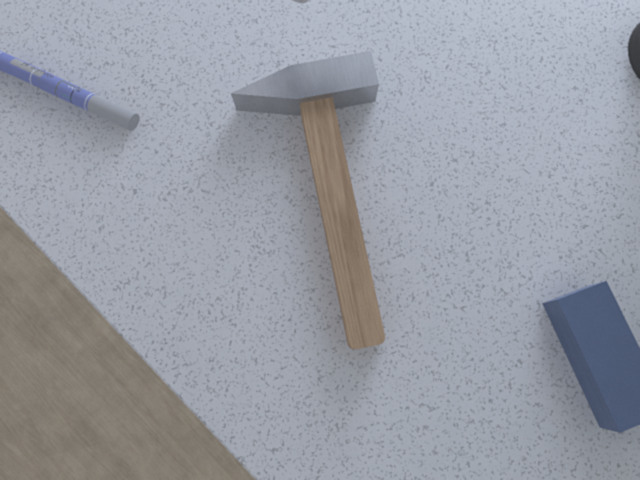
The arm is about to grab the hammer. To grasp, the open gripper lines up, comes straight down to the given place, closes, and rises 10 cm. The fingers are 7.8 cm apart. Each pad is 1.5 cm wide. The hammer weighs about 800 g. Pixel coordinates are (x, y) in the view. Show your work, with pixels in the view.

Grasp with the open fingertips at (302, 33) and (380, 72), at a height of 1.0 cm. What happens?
Way in: clear.
The fingers overlap it by 2.1 cm from their tips.
They meet a corner or a slope.
That's too steep for friction to hold.
Answer: It slips out as the fingers close.
